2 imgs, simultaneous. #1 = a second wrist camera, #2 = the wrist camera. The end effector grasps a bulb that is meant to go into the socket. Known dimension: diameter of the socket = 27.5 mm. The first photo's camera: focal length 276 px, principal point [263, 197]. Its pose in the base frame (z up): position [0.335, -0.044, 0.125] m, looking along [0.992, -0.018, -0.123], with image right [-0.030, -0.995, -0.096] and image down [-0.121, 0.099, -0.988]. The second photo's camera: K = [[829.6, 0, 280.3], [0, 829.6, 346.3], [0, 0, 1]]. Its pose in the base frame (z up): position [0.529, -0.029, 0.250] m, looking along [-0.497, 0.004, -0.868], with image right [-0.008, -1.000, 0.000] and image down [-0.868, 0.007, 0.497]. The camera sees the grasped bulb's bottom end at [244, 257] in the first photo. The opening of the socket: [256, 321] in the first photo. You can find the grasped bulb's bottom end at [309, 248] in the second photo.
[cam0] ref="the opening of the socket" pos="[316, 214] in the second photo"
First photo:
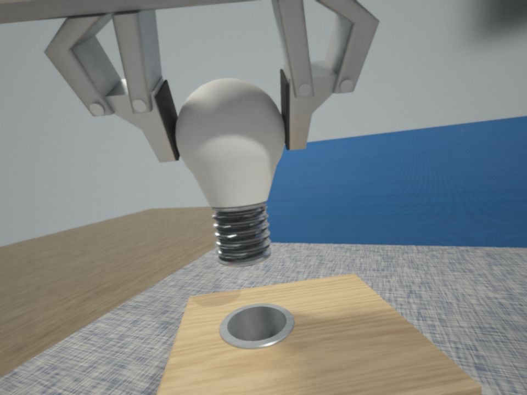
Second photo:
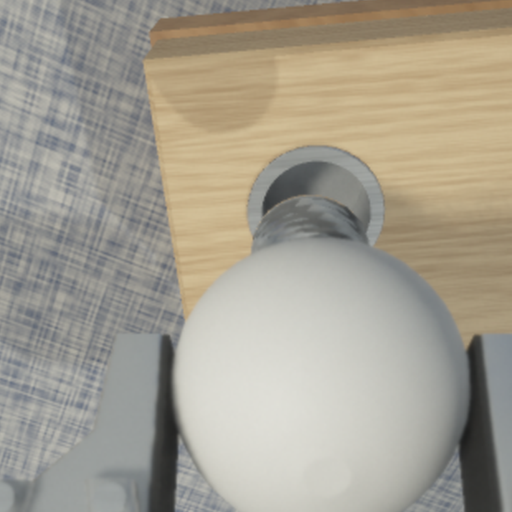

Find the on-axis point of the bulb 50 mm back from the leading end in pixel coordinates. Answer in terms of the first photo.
[232, 148]
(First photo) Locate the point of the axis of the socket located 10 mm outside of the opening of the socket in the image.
[254, 301]
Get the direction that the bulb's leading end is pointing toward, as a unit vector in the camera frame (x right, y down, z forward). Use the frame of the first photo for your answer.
[0.10, 0.99, 0.12]
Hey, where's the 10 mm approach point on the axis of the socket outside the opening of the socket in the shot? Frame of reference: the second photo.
[317, 229]
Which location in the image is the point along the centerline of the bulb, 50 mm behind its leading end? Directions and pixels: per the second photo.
[318, 368]
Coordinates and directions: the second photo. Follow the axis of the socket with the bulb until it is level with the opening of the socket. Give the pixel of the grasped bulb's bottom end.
[305, 201]
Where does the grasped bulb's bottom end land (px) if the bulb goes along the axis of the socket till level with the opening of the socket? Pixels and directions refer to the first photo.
[251, 318]
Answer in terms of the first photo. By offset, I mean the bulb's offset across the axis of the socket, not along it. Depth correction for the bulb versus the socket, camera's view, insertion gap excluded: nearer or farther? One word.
nearer
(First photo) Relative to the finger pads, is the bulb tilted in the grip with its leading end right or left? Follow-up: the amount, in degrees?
0 degrees
